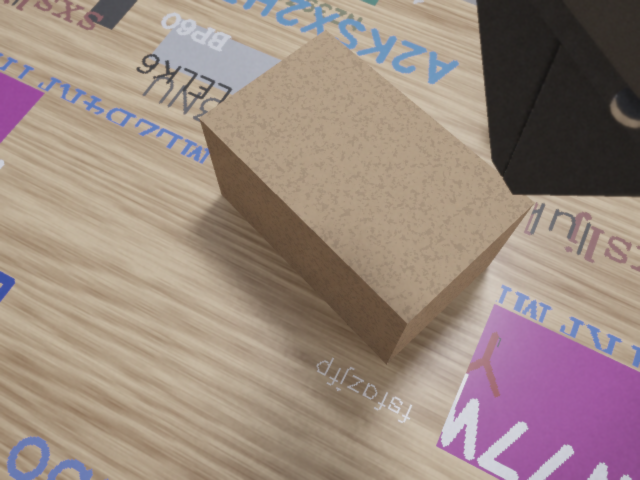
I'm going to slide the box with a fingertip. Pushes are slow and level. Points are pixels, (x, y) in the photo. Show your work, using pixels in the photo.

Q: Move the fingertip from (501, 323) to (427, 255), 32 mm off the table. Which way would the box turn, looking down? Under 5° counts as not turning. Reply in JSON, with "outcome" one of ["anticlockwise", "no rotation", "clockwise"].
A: Center of mass: (356, 198)
Looking along the push, its line passes 1 mm left of the center of mass.
That leaves almost no lever to turn it.
Answer: {"outcome": "no rotation"}
